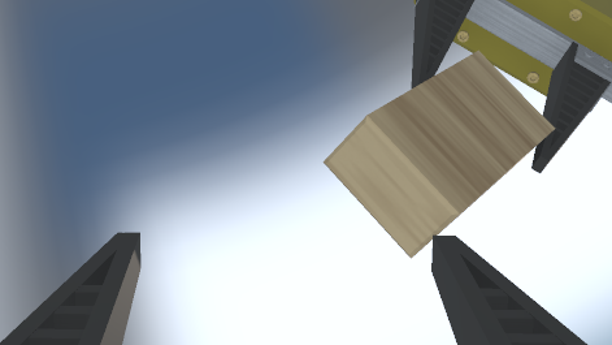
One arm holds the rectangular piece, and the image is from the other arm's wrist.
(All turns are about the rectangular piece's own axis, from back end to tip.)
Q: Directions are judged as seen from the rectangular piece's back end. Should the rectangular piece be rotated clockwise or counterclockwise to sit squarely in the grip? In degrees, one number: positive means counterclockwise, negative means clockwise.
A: -10.9
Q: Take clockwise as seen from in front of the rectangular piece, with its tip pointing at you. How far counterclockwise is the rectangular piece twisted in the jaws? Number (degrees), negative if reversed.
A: -10.9
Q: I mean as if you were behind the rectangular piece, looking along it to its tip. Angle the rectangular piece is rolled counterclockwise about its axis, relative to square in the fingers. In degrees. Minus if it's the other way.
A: 10.9
